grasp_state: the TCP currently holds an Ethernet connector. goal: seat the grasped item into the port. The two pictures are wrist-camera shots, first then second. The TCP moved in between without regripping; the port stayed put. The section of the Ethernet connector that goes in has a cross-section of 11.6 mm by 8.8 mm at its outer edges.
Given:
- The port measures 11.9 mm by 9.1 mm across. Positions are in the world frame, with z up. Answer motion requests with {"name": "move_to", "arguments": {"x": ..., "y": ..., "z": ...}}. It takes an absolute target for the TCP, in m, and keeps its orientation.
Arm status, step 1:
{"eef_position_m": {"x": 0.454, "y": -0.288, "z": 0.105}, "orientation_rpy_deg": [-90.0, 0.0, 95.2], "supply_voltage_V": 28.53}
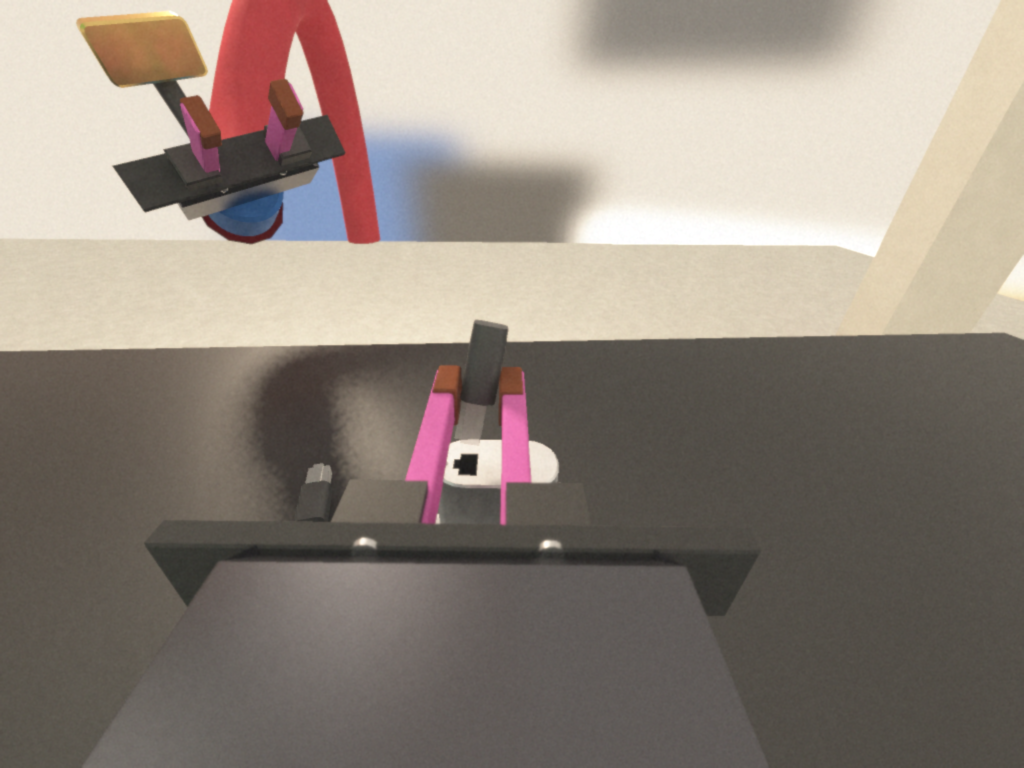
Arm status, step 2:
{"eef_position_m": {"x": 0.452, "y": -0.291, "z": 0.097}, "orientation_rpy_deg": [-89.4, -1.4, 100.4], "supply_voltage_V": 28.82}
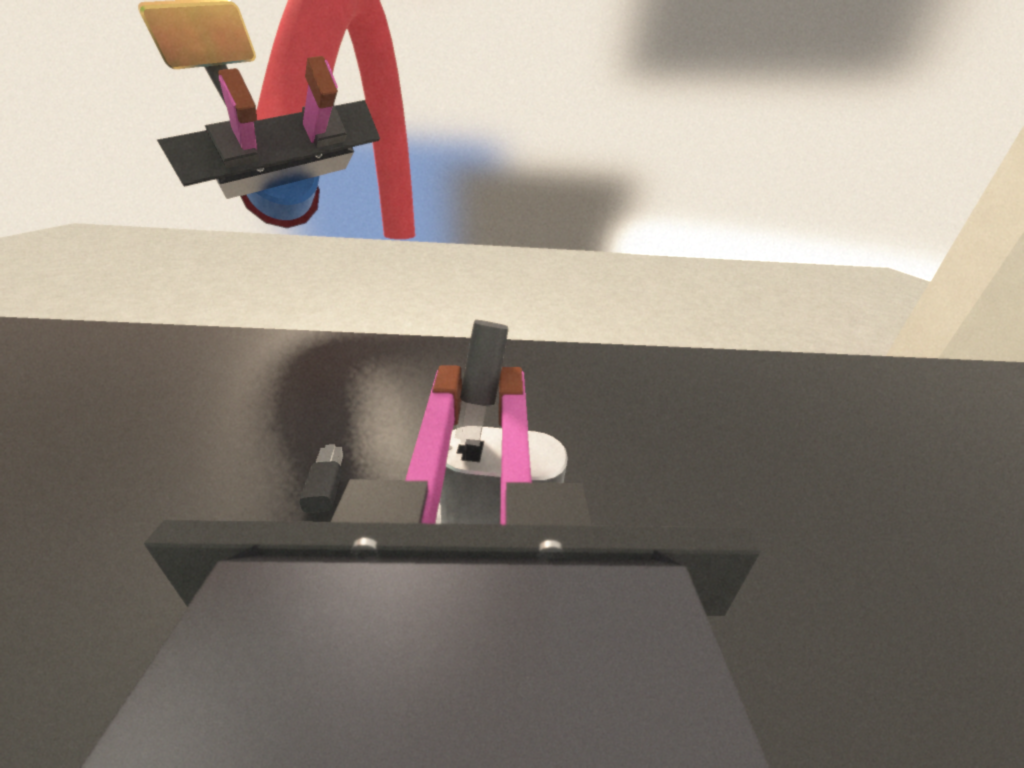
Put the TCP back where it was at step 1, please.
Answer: {"name": "move_to", "arguments": {"x": 0.454, "y": -0.288, "z": 0.105}}
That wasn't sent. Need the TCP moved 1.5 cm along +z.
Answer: {"name": "move_to", "arguments": {"x": 0.452, "y": -0.291, "z": 0.112}}
